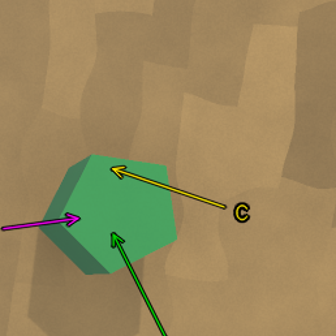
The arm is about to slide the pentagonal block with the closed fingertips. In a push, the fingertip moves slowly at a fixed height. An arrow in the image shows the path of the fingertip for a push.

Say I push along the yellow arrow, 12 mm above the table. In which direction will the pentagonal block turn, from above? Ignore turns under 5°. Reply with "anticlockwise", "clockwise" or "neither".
anticlockwise
